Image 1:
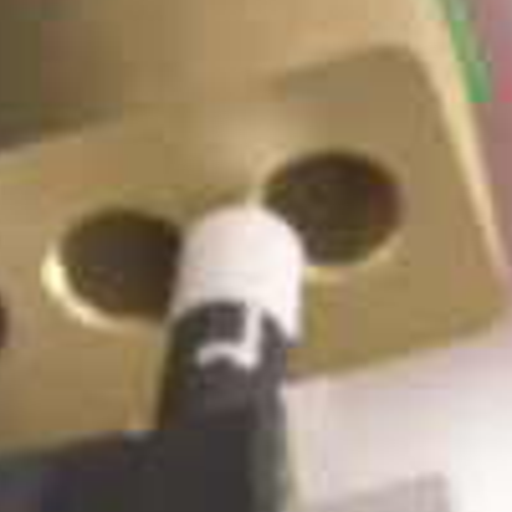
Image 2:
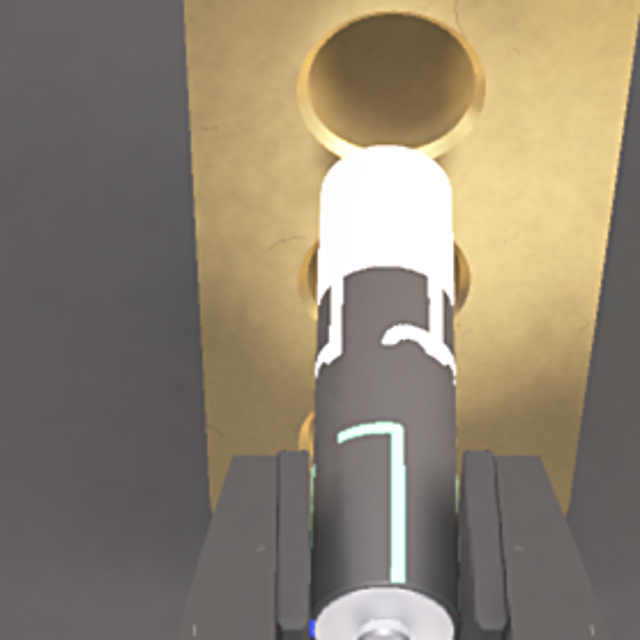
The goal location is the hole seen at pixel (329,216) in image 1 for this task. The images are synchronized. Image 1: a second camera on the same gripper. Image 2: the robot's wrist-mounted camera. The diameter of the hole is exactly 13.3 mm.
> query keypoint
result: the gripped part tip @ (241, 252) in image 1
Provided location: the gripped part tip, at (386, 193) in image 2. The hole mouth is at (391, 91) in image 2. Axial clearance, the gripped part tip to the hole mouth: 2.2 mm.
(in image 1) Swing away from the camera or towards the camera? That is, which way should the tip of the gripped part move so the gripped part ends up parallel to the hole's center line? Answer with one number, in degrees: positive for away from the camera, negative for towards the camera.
0

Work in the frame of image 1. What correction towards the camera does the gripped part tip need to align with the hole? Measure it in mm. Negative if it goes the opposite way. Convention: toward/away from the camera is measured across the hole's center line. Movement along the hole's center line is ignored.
+2

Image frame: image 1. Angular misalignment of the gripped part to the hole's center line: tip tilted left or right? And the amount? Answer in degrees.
Right, 3 degrees

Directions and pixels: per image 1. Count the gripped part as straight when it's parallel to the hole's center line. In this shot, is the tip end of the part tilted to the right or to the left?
It's tilted to the right.

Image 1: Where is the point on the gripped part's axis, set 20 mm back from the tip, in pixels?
(222, 394)

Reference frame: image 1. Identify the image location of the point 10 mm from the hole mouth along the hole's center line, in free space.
(332, 281)

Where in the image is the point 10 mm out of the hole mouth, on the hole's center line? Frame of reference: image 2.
(393, 171)

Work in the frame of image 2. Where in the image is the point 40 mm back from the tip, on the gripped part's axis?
(384, 585)

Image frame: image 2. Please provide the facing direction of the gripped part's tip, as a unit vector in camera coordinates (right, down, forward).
[0.03, -0.79, 0.61]

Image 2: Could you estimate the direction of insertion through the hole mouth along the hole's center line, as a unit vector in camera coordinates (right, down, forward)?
[0.01, -0.76, 0.65]

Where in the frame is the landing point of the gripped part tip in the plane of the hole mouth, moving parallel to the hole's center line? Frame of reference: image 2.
(385, 176)

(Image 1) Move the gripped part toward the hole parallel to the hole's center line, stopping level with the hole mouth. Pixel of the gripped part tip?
(241, 239)
